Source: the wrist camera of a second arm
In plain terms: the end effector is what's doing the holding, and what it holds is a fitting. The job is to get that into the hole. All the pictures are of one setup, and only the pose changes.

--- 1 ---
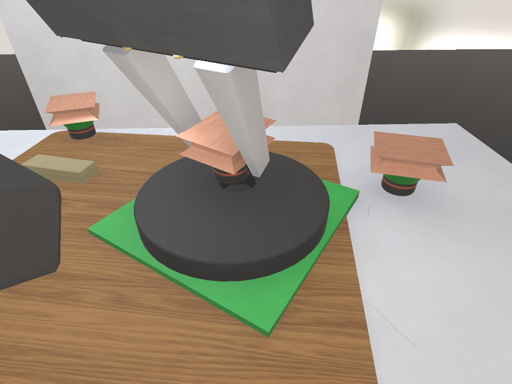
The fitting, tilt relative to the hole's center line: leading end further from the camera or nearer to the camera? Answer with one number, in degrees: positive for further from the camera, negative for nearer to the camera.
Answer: 4
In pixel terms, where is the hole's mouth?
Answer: (238, 181)
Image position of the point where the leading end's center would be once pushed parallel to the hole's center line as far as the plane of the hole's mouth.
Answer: (231, 180)

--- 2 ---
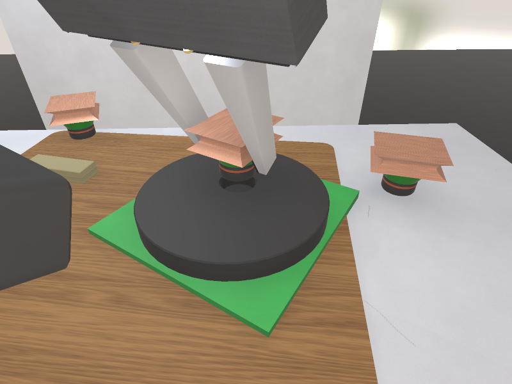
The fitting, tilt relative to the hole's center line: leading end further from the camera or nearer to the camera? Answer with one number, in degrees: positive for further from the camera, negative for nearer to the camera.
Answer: 0
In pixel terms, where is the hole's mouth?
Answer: (238, 181)
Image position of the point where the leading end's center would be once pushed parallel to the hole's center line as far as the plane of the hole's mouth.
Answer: (238, 181)

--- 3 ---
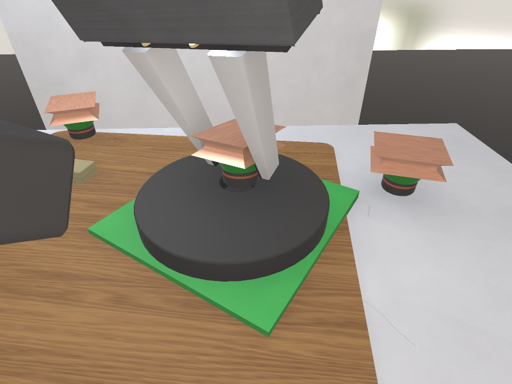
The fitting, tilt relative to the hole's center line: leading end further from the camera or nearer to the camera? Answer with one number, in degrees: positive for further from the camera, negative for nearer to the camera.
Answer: -8
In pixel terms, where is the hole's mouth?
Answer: (238, 181)
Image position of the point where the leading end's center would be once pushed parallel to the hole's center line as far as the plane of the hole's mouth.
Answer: (241, 182)

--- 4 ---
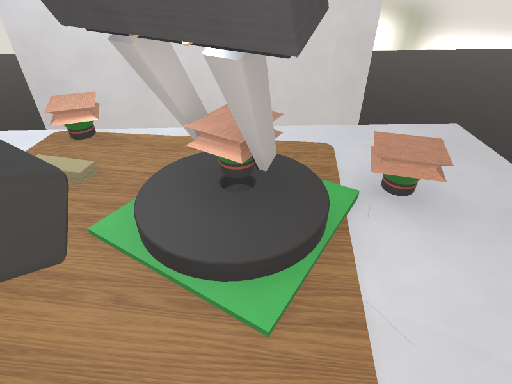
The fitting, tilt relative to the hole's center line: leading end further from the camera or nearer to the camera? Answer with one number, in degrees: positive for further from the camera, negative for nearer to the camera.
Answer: 0
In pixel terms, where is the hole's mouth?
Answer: (238, 181)
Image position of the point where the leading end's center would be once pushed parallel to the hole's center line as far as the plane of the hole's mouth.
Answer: (238, 181)

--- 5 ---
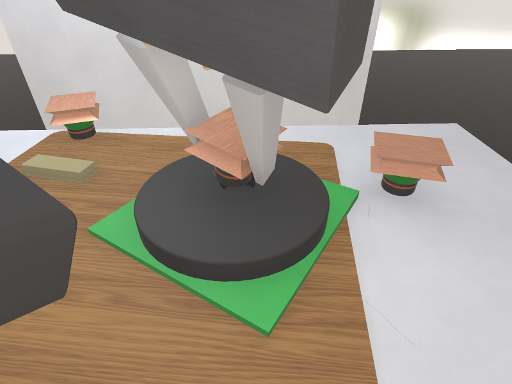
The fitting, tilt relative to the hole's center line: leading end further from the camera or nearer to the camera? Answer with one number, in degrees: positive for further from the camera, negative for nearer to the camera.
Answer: 5
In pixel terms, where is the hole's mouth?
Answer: (238, 181)
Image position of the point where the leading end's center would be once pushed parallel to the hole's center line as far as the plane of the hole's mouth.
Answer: (233, 185)

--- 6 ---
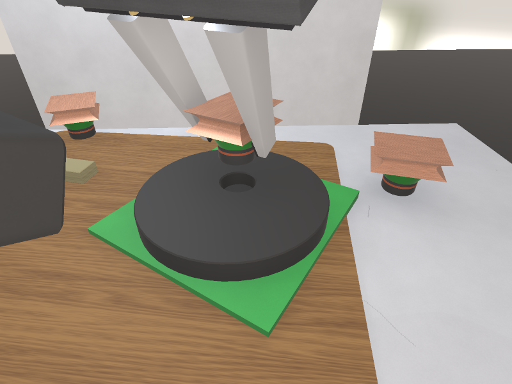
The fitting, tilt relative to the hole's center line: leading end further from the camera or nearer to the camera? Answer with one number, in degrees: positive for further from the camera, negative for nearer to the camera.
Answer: -3
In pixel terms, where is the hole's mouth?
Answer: (238, 181)
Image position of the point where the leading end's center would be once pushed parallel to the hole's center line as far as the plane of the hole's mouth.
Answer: (238, 179)

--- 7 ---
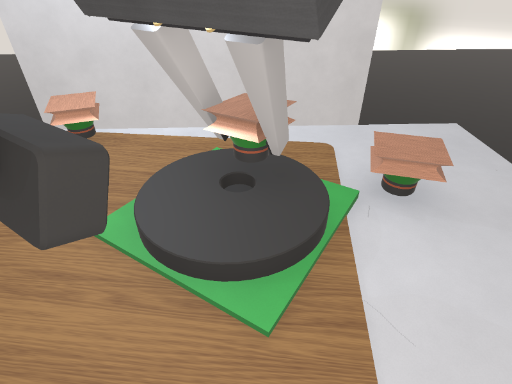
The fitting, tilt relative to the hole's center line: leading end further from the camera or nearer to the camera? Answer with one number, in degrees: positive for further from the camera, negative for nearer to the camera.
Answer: -4
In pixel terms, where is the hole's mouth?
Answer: (238, 181)
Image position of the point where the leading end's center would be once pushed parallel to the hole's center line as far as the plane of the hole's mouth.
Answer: (251, 173)

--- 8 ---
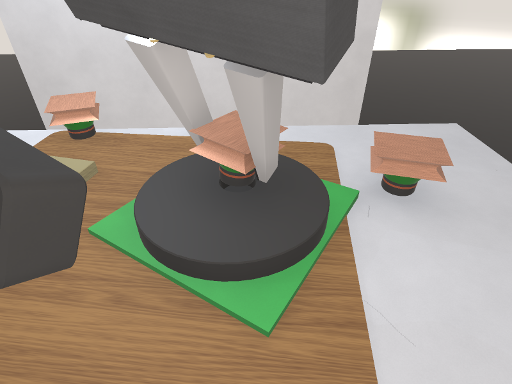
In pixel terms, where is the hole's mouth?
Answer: (238, 181)
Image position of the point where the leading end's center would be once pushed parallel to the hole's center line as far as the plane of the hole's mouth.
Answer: (237, 183)
